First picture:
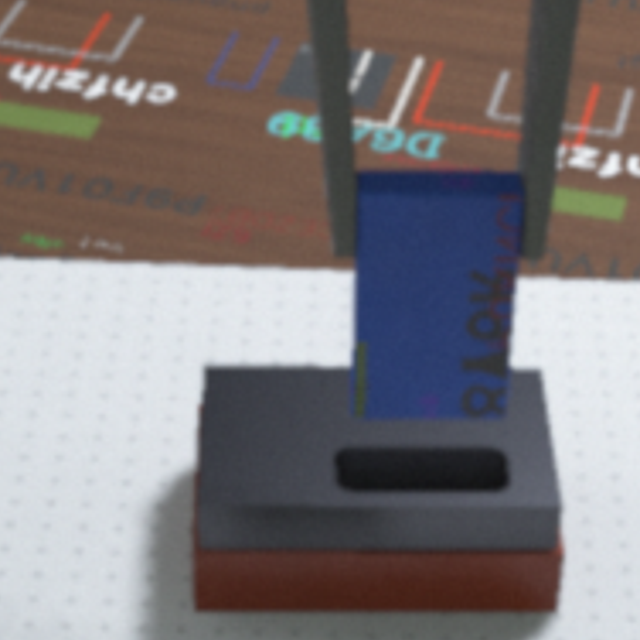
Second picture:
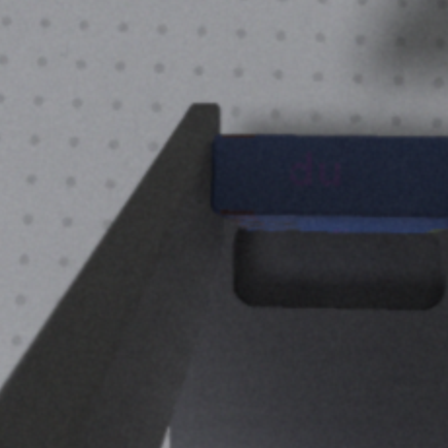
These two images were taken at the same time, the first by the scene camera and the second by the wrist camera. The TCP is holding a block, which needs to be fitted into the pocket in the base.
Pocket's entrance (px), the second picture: (338, 264)

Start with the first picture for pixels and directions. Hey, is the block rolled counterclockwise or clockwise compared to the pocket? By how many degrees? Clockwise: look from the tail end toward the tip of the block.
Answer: 0.0 degrees
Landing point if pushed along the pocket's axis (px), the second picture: (342, 209)
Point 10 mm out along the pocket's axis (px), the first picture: (424, 438)
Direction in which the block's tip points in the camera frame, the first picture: [-0.04, 0.74, 0.67]

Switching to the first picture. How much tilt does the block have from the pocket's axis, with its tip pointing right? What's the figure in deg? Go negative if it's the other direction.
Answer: 0.5
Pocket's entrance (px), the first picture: (422, 469)
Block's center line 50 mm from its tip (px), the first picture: (437, 229)
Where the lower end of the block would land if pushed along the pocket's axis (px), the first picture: (422, 498)
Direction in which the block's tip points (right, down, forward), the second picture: [0.04, 0.13, 0.99]
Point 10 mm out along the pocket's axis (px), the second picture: (338, 263)
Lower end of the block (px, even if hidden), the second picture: (342, 201)
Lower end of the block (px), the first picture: (428, 406)

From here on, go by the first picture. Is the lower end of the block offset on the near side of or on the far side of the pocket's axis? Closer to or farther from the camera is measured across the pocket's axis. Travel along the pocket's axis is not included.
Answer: Near side

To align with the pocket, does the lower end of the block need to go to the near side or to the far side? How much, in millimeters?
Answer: Far side, 11.5 mm
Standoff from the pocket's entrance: 28.8 mm

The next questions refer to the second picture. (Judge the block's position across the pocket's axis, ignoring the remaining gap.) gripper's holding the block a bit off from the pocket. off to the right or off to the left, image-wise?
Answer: to the right
